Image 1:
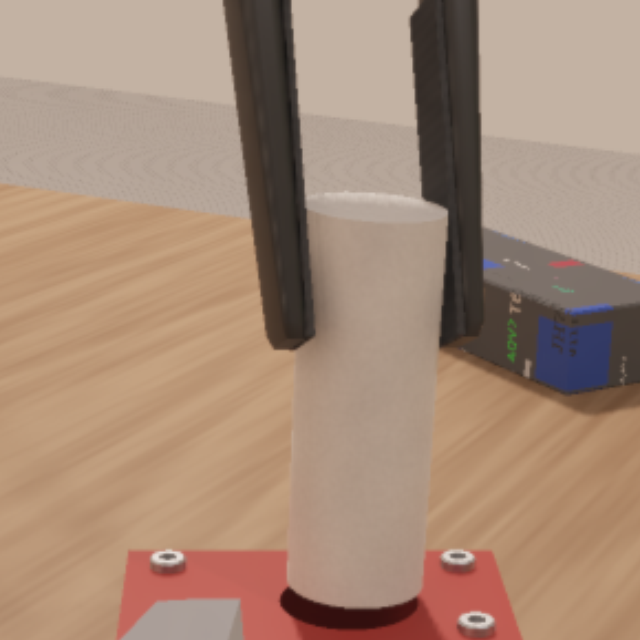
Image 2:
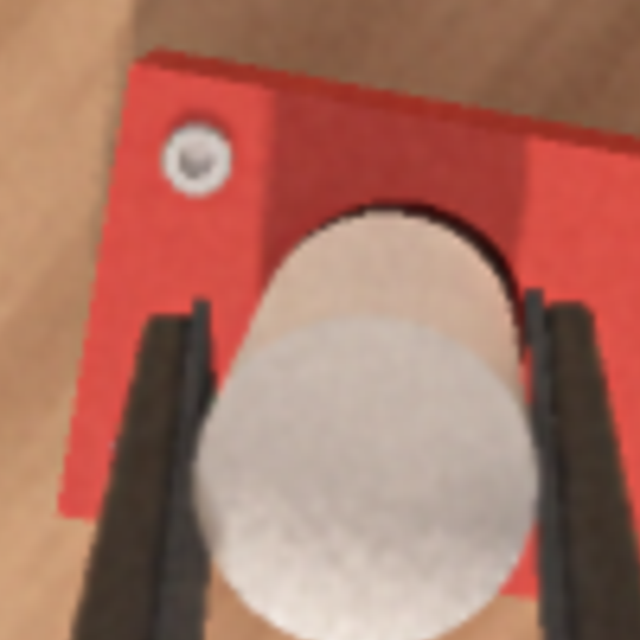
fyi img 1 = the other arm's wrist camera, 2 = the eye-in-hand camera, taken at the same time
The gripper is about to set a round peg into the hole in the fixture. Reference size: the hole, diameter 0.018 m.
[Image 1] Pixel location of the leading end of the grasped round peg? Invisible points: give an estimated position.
(355, 580)
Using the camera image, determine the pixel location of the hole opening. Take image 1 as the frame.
(349, 600)
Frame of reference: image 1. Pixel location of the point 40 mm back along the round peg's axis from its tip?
(371, 271)
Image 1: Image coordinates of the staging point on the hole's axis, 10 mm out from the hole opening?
(350, 528)
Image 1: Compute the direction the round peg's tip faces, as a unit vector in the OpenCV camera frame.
[-0.08, 0.90, 0.42]
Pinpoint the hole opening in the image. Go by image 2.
(396, 331)
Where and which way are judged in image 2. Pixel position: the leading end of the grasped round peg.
(385, 343)
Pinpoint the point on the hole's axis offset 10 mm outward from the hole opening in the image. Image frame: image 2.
(399, 353)
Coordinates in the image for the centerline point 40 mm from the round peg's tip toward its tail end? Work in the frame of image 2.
(369, 456)
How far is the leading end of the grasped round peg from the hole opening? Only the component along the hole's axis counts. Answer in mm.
3 mm
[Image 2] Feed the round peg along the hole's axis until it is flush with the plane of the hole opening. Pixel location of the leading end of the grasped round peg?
(384, 337)
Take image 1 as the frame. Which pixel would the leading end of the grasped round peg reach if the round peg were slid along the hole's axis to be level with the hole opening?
(354, 598)
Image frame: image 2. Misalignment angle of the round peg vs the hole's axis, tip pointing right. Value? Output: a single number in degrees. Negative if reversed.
+2
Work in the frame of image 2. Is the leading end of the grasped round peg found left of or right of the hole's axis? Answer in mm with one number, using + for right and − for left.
-1
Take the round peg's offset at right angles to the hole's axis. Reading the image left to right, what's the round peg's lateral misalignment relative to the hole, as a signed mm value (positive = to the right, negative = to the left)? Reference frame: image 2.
-1 mm
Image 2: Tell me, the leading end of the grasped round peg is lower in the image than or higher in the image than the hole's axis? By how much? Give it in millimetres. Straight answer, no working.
0 mm
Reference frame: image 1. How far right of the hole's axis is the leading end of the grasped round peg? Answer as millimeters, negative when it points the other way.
+1
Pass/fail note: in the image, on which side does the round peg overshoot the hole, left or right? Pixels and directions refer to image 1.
Right
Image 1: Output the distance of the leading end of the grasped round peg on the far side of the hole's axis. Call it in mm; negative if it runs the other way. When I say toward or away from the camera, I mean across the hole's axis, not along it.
+1
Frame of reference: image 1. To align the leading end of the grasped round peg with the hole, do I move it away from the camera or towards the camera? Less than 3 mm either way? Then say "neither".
neither
